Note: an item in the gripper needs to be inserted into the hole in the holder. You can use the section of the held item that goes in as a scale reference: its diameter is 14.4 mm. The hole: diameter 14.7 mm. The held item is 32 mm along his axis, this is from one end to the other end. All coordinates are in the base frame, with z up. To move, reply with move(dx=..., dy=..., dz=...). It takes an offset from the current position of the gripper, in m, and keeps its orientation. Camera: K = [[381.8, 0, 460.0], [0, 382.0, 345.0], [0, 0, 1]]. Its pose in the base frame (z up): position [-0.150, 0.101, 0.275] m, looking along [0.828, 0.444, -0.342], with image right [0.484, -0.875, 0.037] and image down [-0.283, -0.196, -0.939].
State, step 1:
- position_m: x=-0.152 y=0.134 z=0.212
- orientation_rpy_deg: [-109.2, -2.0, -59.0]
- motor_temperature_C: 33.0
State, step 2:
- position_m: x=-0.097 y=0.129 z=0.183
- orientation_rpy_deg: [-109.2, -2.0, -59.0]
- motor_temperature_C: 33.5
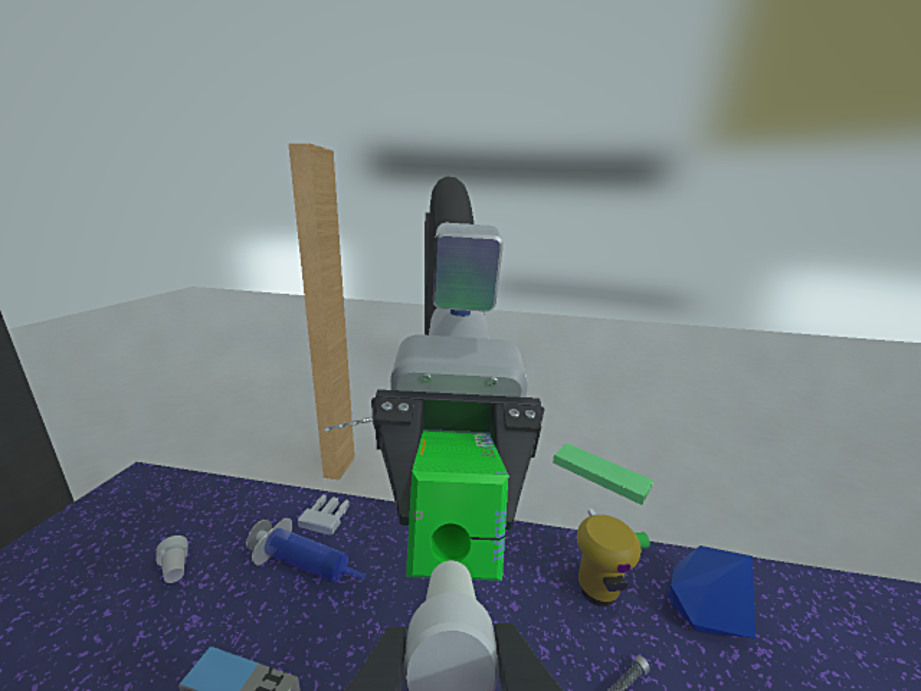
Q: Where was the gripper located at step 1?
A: x=-0.152 y=0.134 z=0.212
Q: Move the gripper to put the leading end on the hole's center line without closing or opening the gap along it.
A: move(dx=-0.001, dy=-0.001, dz=-0.003)
